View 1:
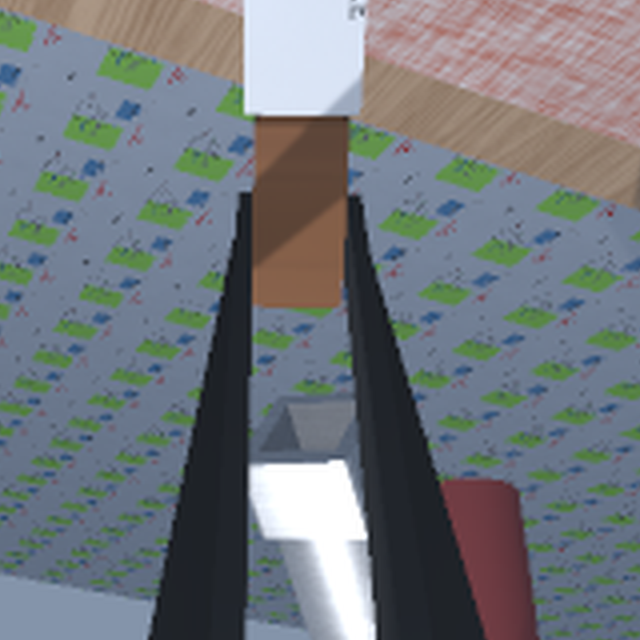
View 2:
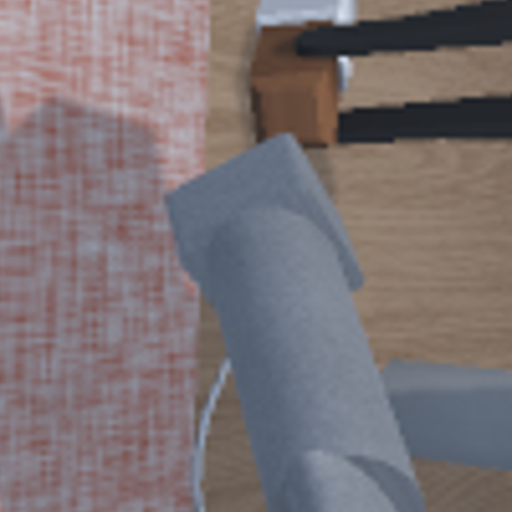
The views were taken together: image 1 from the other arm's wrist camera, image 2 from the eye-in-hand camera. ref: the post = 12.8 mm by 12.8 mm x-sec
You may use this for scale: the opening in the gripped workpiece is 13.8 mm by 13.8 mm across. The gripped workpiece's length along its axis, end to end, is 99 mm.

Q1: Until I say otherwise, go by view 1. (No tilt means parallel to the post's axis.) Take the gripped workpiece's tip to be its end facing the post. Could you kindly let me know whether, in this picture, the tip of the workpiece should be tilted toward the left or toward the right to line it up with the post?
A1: The tip should be tilted toward the right.

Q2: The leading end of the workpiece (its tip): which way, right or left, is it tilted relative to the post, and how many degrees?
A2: Left, 17.7°

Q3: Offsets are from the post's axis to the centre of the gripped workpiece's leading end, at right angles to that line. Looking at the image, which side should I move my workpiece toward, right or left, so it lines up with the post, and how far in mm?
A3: Left, 3 mm

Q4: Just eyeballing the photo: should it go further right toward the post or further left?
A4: It should go further left.

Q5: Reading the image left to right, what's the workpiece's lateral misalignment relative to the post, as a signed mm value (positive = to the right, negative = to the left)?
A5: +3 mm

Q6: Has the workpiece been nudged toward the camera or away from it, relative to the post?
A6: Away from it

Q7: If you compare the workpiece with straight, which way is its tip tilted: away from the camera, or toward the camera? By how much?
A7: Away from the camera, 13.1 degrees

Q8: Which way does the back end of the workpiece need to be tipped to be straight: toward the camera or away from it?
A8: The back end needs to be tipped away from the camera.

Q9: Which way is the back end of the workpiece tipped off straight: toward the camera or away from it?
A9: The back end is tipped toward the camera.
